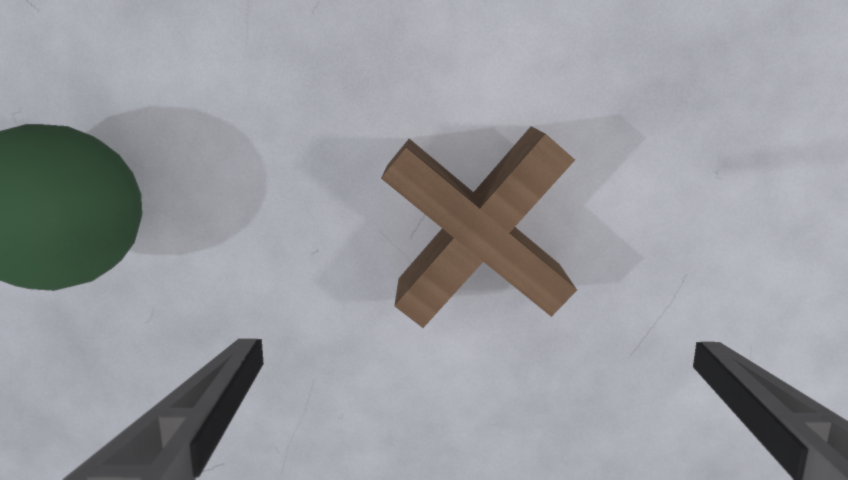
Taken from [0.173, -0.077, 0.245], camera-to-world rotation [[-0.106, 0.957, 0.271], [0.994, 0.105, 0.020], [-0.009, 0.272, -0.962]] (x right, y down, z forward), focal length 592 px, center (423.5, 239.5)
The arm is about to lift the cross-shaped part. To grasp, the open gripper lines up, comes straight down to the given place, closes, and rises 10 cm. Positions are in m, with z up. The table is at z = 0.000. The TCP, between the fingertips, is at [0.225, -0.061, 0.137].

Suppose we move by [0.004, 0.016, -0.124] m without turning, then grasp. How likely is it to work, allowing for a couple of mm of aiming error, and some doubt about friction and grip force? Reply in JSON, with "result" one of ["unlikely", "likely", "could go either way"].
{"result": "likely"}
